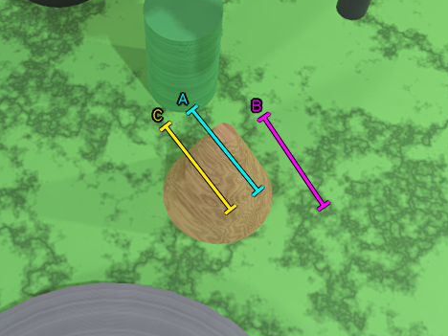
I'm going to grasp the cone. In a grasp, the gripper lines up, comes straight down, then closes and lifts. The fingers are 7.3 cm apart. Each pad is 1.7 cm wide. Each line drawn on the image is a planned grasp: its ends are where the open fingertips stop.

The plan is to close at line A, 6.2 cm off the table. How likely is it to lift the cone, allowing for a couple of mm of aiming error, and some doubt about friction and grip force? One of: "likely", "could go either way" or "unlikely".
likely
